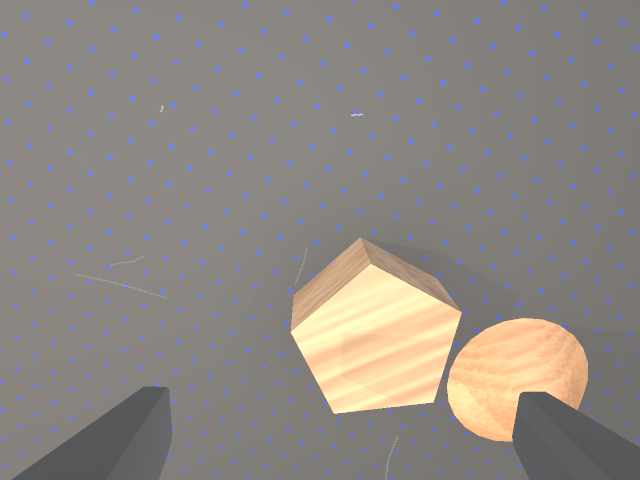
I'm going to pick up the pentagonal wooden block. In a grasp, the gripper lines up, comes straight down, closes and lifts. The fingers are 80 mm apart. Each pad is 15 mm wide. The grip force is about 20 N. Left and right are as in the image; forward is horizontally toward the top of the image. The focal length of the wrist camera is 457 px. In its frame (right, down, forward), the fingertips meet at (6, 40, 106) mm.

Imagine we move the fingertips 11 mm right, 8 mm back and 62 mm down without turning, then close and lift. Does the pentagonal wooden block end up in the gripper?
Yes
